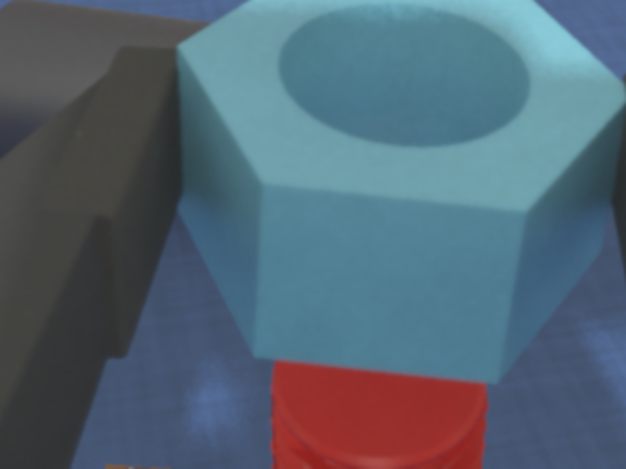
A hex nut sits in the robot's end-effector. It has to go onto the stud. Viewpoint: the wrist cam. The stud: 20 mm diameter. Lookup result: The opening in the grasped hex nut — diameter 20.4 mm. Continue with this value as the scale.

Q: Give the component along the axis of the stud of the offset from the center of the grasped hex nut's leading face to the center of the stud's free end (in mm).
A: 13.6 mm
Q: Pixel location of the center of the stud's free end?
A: x=379, y=373
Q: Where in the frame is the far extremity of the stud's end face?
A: x=381, y=299
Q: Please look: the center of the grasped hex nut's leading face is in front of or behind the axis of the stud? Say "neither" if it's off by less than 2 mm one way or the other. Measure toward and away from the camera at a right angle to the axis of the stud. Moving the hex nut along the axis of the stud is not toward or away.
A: behind
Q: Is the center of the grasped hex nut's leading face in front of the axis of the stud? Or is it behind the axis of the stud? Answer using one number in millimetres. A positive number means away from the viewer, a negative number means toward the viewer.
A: 3.3
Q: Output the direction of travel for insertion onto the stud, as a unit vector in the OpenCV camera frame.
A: [-0.02, 0.88, 0.47]
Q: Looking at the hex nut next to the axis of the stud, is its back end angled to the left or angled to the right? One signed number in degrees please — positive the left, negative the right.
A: -3
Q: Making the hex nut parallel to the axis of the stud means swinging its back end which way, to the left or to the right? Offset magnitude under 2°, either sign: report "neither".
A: left
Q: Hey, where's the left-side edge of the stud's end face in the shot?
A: x=278, y=369
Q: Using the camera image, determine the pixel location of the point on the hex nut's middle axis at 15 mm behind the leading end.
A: x=402, y=89
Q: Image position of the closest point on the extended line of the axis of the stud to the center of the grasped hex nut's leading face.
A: x=382, y=258
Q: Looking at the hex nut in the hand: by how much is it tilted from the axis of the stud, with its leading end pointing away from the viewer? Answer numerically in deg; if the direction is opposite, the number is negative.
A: -1
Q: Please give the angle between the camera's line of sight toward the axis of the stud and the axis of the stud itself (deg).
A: 42°
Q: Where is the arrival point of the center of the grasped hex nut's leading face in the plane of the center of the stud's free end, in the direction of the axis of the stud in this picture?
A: x=383, y=345
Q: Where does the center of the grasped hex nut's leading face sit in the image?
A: x=386, y=231
